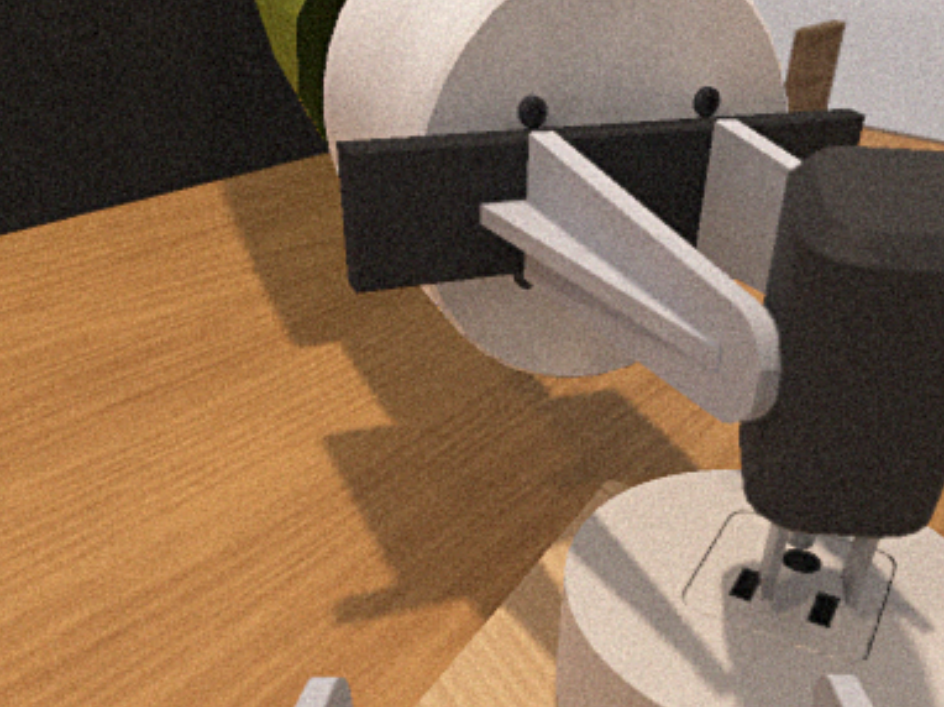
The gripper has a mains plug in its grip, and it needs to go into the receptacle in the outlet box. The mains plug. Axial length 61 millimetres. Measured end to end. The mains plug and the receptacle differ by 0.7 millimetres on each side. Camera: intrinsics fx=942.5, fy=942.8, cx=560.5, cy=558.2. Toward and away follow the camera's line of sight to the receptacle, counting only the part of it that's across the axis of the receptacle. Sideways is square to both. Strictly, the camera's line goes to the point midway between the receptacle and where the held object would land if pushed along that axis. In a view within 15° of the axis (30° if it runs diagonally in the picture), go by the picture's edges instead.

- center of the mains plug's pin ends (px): [802, 566]
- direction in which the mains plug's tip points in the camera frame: [-0.02, 0.71, 0.70]
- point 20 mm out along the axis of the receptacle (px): [820, 476]
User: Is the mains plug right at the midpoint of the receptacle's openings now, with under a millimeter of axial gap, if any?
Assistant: no
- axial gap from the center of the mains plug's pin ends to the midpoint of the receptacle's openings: 5 mm
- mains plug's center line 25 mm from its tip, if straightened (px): [841, 428]
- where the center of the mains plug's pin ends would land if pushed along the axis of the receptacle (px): [795, 592]
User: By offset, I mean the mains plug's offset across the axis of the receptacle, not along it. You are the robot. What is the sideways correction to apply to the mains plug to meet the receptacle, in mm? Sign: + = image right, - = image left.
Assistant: -1 mm
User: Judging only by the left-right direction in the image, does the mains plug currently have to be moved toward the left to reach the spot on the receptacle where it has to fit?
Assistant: Yes
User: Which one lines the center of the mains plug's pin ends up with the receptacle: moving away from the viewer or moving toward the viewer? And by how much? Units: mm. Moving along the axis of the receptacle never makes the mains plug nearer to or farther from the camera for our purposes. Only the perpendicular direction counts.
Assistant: 3 mm away
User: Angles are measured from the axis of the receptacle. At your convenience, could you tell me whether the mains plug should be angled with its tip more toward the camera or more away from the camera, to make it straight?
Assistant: Toward
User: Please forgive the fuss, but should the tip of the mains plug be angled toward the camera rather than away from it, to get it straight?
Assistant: Yes
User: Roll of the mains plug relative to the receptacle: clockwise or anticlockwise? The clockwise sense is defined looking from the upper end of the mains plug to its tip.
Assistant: anticlockwise
